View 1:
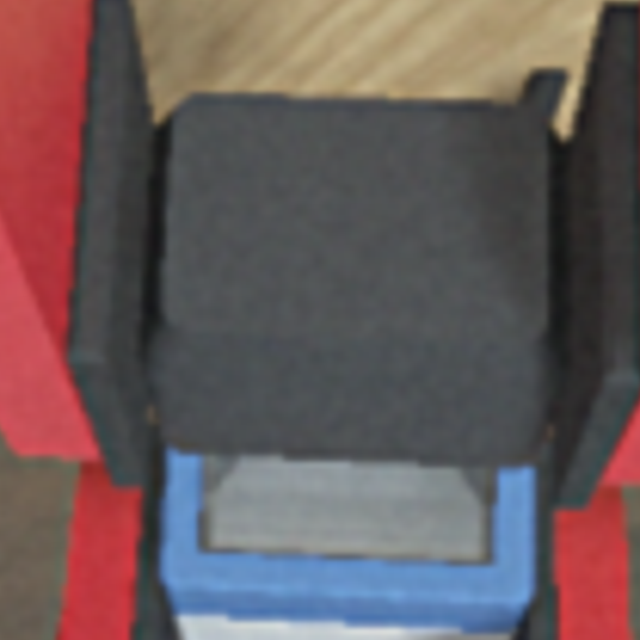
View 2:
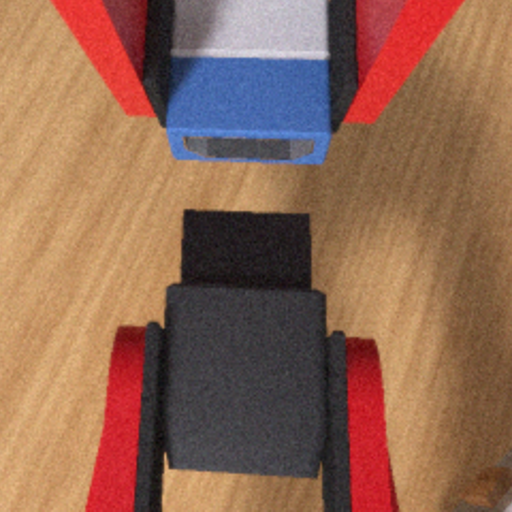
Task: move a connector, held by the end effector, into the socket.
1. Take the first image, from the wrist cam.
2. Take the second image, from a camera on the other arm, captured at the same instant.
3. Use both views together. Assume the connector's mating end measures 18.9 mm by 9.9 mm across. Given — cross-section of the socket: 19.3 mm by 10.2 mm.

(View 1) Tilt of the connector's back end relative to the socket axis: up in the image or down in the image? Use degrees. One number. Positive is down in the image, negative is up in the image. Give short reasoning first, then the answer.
Leading end at (352, 387)
30 mm back along its center line: (355, 241)
If it were straight, that would be at (356, 240)
The difference has a component of 0.9 px down in the image
At about 17.88 px/mm, that's 0.9 / 17.88 = 0.1 mm
Its back end leans asin(0.1 / 30) = 0° that way
Answer: 0

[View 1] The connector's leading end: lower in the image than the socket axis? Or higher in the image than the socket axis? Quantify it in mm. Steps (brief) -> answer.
Leading end at (352, 387), socket at (347, 479)
Gap along the axis ≈ 10.0 mm
Pushed straight in, it lands at (350, 426)
Its miss has a component of 52.9 px up in the image
Scale that way ≈ 14.45 px/mm
Offset = 52.9 / 14.45 = 3.7 mm
Answer: Higher, 3.7 mm
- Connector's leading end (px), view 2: (246, 218)
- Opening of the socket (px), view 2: (248, 148)
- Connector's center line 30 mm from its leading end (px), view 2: (243, 435)
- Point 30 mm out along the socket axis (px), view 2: (244, 356)
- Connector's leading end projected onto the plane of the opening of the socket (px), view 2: (247, 155)

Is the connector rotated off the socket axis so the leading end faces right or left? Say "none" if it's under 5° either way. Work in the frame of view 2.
none
